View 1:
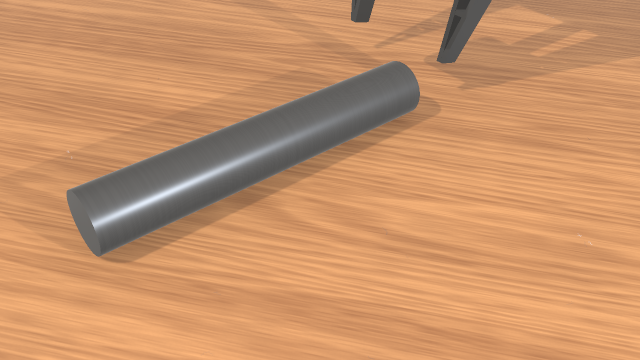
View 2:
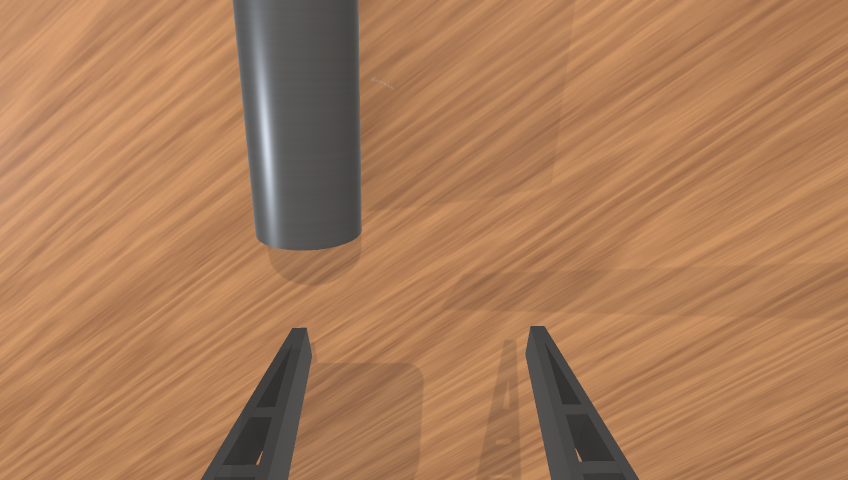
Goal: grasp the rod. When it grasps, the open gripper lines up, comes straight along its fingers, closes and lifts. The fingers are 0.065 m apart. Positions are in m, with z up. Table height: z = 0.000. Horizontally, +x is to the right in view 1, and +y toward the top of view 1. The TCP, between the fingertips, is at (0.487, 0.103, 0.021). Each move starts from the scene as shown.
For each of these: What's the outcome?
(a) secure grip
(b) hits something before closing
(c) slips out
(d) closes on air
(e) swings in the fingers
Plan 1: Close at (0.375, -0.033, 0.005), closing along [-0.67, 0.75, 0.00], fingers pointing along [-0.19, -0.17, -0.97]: a
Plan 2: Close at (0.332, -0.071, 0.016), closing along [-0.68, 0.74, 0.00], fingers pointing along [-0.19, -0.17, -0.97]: d
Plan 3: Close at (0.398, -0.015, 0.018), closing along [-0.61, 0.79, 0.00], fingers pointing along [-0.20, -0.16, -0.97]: a
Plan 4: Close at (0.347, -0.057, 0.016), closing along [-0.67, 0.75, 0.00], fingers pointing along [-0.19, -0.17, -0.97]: a
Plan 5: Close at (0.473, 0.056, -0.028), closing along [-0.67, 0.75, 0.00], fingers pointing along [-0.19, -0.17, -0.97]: b
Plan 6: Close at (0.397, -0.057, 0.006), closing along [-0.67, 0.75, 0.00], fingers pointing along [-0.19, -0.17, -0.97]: b
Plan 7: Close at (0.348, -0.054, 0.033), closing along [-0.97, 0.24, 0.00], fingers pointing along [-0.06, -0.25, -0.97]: d
